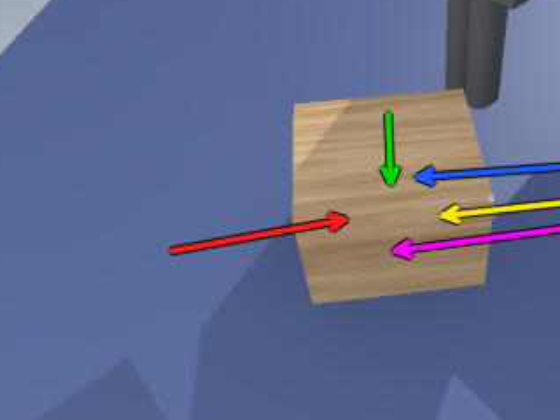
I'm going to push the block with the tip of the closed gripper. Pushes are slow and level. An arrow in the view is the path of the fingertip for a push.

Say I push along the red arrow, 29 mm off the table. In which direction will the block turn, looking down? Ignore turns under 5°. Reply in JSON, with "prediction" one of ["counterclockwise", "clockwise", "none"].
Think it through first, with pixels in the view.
The push goes from [172, 250] to [344, 219].
In the view, it goes mostly right.
The center of mass is at [389, 194]. Projected to the push's height, it's at [387, 168].
The push's line passes below the center of mass.
Pushing right, below the center of mass, turns it counterclockwise.
Answer: {"prediction": "counterclockwise"}
